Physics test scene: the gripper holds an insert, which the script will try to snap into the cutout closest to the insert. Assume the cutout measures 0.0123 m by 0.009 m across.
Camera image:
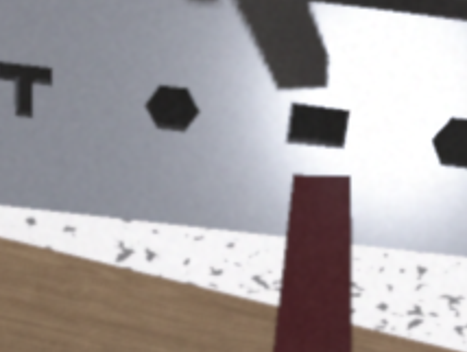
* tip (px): [322, 192]
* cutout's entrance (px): [318, 126]
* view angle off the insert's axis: 31°
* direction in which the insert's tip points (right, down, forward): [0.04, -0.49, 0.87]
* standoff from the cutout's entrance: 28.9 mm
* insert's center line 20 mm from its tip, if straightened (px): [323, 251]
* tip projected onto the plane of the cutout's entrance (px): [320, 126]
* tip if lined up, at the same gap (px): [320, 191]
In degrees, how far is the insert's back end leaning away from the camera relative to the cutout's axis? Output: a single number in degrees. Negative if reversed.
2
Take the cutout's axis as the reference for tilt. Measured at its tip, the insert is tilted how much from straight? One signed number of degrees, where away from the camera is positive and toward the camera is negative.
-2°
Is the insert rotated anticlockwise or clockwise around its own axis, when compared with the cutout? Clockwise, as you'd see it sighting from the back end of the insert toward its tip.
anticlockwise
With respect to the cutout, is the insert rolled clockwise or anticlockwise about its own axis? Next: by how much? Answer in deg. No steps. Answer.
7° anticlockwise
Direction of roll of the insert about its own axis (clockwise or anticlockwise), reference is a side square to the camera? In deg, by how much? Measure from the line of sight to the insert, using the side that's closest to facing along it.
2° anticlockwise
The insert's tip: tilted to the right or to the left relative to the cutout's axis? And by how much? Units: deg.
2° right
